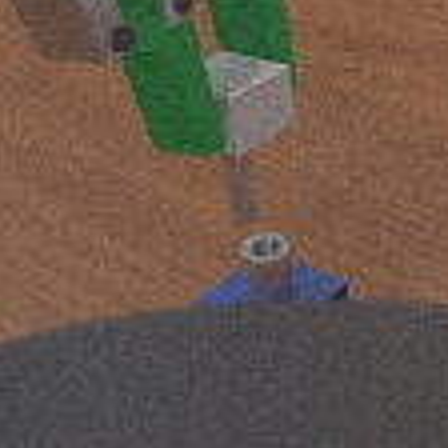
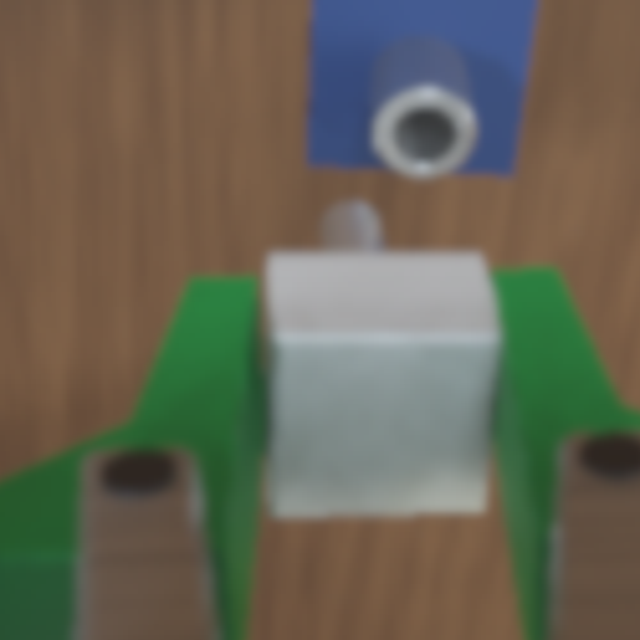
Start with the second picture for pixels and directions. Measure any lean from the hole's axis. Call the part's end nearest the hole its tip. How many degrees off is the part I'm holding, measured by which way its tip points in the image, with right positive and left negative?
-5°
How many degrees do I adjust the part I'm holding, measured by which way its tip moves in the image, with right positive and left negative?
5°
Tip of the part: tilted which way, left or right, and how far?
5° to the left
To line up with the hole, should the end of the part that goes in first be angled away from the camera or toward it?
toward
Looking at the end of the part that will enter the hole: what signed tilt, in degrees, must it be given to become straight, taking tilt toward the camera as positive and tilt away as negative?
4°
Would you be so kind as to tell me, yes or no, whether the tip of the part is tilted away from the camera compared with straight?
Yes
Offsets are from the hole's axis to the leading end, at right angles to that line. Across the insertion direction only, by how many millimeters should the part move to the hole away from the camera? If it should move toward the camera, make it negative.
-2 mm
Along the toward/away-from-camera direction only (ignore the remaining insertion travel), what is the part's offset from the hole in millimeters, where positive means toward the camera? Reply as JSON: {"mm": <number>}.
{"mm": -2}
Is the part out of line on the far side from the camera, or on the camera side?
On the far side from the camera, 2 mm.
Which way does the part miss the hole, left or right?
left
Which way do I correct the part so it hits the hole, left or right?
right
